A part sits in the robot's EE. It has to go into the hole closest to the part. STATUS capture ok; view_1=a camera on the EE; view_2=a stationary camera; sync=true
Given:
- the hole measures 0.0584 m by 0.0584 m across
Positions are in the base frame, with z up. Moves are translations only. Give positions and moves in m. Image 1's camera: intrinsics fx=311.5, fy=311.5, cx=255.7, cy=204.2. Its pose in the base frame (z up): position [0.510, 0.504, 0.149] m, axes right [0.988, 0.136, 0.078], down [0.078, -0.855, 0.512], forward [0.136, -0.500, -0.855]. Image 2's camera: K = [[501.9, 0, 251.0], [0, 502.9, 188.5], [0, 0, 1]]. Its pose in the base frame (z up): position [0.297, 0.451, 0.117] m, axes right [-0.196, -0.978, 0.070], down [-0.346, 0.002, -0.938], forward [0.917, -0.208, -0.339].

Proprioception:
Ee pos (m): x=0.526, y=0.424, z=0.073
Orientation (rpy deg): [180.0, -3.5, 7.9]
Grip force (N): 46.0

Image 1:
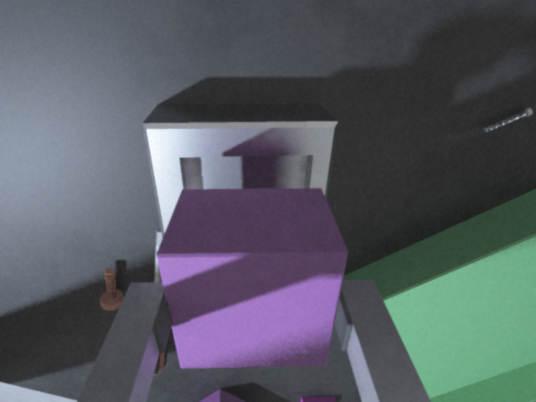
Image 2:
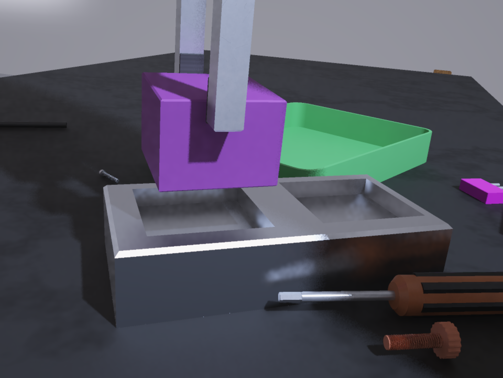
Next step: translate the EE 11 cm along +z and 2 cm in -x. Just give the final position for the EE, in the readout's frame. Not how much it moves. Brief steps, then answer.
Now at x=0.526, y=0.424, z=0.073
Move by x=-0.020, y=0.000, z=0.110
x: 0.526 - 0.020 = 0.506
y: 0.424 + 0.000 = 0.424
z: 0.073 + 0.110 = 0.183
Answer: x=0.506, y=0.424, z=0.183
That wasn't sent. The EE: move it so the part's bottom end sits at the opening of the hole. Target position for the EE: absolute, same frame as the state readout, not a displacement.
x=0.525, y=0.427, z=0.053
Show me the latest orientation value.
[180.0, -3.5, 7.9]
